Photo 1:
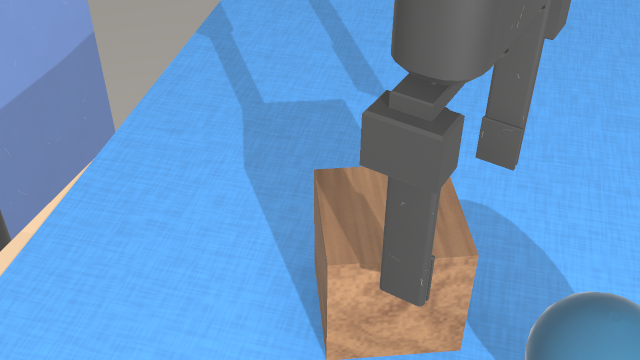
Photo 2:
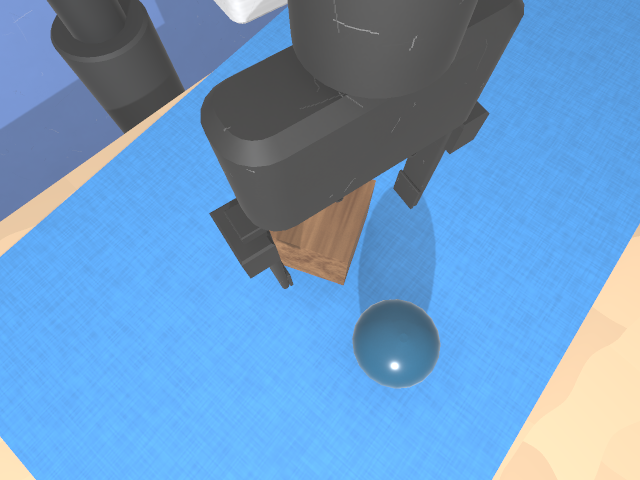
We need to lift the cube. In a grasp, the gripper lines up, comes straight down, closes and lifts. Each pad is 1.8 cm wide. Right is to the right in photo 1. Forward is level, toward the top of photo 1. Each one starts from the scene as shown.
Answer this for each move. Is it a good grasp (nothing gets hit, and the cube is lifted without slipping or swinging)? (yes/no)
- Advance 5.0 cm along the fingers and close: no
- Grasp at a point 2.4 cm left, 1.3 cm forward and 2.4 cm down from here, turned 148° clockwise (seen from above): yes
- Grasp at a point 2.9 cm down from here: no
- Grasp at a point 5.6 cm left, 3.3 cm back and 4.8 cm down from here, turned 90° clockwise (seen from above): no
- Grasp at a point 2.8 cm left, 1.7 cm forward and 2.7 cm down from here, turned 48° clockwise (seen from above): yes
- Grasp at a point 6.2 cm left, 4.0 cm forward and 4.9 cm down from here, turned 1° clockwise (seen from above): no
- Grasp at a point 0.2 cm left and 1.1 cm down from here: no
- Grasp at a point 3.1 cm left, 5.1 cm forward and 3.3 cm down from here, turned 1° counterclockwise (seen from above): no
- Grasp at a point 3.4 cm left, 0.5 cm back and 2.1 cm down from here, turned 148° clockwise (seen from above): no
